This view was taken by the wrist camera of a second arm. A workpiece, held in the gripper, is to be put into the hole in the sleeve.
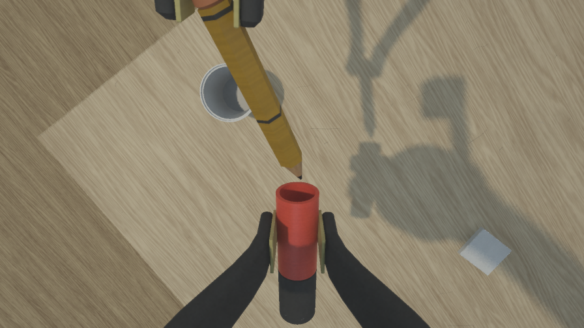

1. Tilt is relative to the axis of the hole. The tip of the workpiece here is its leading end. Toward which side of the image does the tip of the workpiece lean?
Right

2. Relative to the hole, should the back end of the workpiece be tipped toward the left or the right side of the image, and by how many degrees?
Toward the right side, 19 degrees

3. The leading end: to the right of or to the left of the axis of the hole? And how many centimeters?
0.2 cm right

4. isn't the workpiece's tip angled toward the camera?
no

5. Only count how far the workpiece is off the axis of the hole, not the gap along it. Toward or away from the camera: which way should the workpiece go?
Toward the camera

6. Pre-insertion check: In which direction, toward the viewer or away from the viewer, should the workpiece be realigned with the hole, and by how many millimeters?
Toward the viewer, 4 mm
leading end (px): (301, 178)
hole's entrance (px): (297, 192)
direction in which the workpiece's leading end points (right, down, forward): [0.33, 0.65, 0.68]
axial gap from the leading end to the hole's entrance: 0.5 cm
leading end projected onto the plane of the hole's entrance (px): (300, 187)
